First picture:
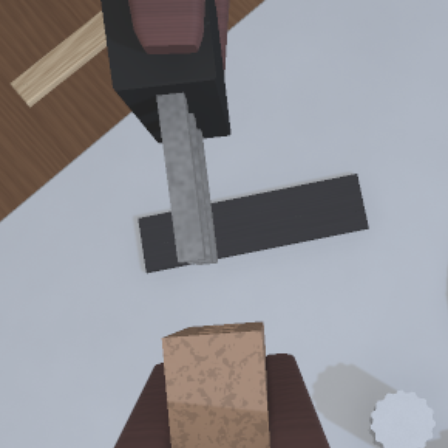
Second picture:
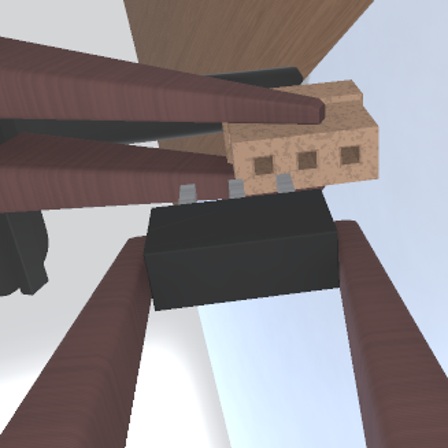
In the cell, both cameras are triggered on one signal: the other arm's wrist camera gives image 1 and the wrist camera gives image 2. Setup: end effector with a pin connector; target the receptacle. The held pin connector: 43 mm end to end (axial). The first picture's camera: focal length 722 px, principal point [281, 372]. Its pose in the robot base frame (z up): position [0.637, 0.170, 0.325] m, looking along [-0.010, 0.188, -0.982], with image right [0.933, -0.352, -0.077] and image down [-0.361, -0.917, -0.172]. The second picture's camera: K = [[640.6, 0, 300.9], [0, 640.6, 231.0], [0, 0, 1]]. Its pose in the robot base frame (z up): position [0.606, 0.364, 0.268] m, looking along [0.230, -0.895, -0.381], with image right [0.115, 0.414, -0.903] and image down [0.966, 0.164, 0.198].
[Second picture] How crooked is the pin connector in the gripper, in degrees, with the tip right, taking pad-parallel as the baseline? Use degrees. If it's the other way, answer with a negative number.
-4

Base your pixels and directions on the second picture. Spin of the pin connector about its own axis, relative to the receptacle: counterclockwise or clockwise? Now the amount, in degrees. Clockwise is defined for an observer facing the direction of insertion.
0°

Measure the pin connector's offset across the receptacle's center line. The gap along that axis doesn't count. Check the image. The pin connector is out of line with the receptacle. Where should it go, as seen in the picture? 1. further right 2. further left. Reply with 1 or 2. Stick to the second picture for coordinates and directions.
1

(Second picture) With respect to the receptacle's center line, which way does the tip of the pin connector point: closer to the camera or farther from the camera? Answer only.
farther

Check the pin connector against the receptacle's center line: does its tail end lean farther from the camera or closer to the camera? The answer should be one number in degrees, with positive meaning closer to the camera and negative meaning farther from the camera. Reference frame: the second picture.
3
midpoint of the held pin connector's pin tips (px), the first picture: [200, 262]
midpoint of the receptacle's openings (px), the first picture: [220, 328]
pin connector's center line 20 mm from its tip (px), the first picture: [183, 128]
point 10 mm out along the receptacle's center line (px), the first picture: [215, 273]
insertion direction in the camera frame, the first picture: [0.07, 0.99, 0.11]
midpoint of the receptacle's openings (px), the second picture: [307, 161]
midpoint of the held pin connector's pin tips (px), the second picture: [236, 185]
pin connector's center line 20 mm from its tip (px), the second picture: [239, 220]
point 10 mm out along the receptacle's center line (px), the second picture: [314, 176]
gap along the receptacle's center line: 11.1 mm
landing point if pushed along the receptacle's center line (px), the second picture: [233, 168]
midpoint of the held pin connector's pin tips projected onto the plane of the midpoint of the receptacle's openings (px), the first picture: [206, 334]
